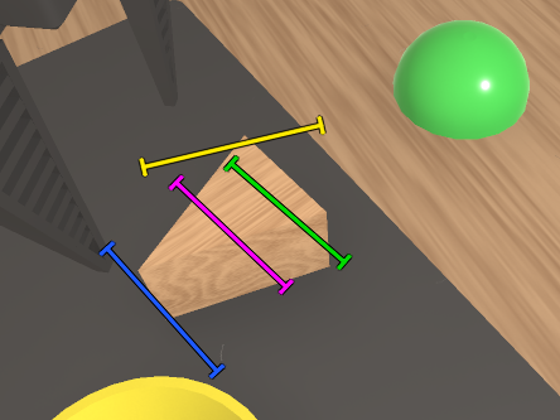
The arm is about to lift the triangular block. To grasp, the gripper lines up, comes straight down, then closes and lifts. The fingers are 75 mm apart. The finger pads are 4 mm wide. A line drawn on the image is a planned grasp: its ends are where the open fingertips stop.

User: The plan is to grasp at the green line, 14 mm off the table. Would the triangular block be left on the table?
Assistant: No.
